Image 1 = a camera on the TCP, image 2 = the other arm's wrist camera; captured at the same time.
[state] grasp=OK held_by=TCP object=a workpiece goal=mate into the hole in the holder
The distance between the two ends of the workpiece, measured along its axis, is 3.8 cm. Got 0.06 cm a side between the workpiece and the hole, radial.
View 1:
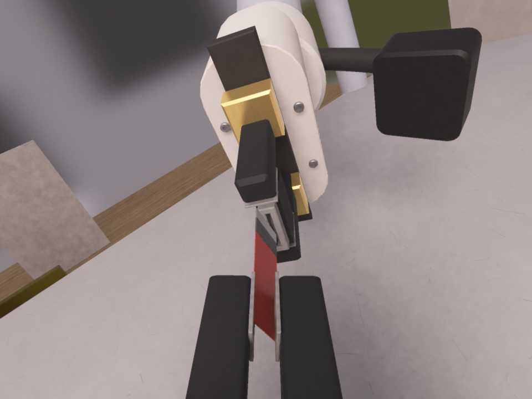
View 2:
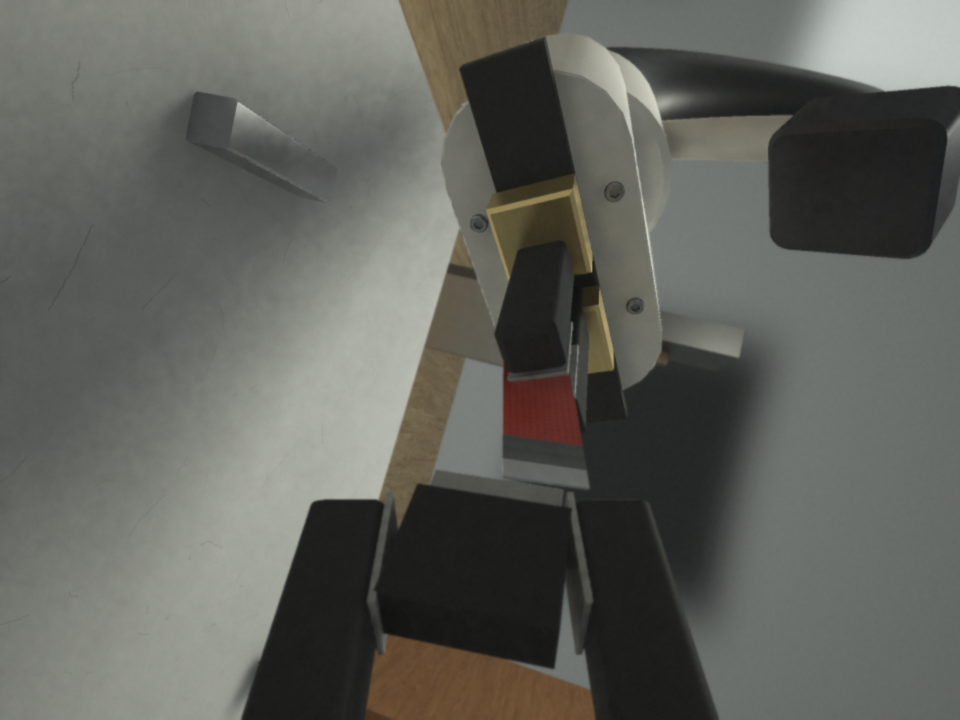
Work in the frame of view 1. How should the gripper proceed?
Tilt the workpiece's tail end 4.4° left and 8.9° toward the camera, pivoting on its tip. Roll it 9.5° clockwise, as seen from its tail end. Move the workpiece 2.8 mm right and 6.7 mm away from the camera. Then push it straight in.

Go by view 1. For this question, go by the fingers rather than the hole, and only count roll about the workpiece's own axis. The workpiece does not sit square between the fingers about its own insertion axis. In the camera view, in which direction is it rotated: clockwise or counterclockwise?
Counterclockwise

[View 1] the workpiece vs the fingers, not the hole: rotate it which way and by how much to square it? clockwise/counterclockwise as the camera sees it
clockwise, 26.9°

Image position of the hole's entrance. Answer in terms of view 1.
[273, 231]

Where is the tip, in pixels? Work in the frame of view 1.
[266, 222]

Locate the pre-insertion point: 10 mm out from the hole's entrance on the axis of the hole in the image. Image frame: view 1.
[272, 249]

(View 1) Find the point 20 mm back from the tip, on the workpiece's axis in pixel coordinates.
[266, 271]

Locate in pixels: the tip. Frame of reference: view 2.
[545, 483]

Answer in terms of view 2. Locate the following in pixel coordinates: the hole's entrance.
[498, 491]

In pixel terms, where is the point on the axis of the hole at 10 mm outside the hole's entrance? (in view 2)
[508, 449]

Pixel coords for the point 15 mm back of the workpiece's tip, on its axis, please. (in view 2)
[541, 422]

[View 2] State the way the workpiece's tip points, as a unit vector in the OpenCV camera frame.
[-0.04, 0.57, -0.82]

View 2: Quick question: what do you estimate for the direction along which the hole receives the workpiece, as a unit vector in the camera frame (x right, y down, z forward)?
[-0.21, 0.55, -0.81]

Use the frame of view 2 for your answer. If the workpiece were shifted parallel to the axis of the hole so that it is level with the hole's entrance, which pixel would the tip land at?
[543, 500]

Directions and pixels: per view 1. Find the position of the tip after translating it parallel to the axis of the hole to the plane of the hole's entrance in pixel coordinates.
[267, 215]
